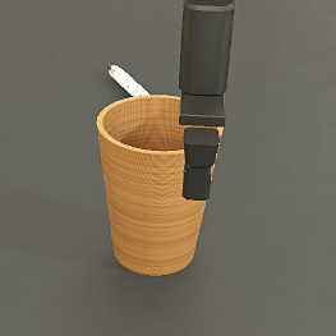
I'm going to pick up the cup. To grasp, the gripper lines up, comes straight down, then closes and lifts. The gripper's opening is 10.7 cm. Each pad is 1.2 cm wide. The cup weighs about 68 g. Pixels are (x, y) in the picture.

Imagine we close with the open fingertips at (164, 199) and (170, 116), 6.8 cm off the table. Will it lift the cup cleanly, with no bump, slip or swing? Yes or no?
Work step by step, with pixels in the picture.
Way in: clear.
The fingers overlap it by 2.9 cm from their tips.
Width at the pads: 7.2 cm
Once gripped, the pads press on it about 5° from head-on.
Weight: about 68 g
Center of mass: (156, 192), 0.6 cm horizontally from the middle of where it's gripped
The pads can hold that.
Answer: Yes
